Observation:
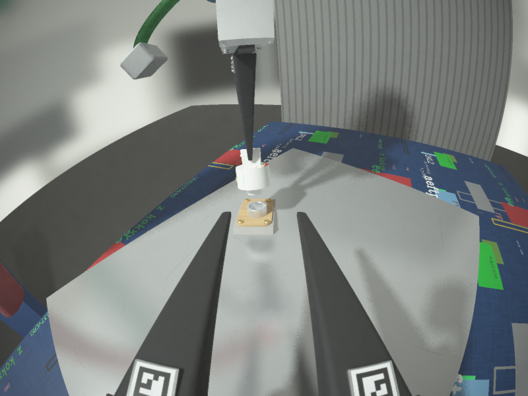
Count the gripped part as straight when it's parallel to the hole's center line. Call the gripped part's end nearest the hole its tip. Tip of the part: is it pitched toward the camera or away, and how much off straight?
Toward, 10°
